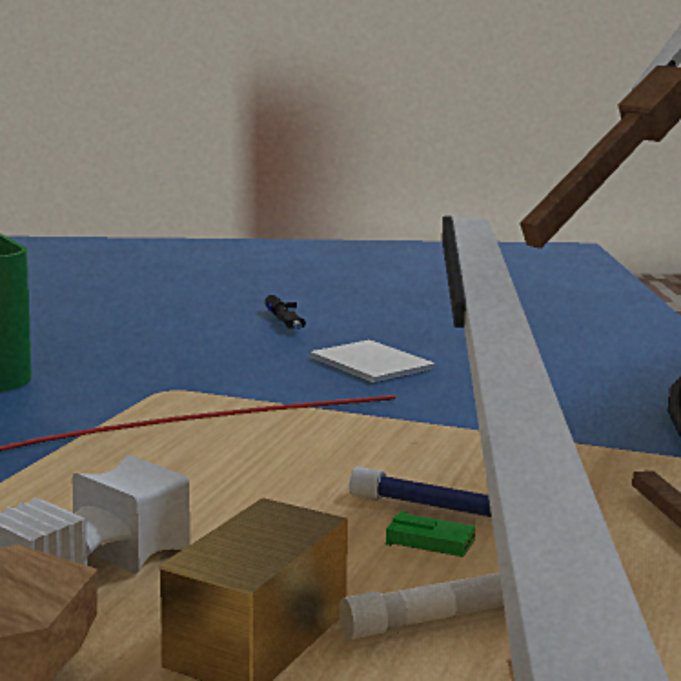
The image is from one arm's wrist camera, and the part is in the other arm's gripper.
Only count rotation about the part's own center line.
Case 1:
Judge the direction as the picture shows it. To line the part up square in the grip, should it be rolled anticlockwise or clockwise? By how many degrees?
3 degrees anticlockwise

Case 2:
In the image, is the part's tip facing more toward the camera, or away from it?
toward
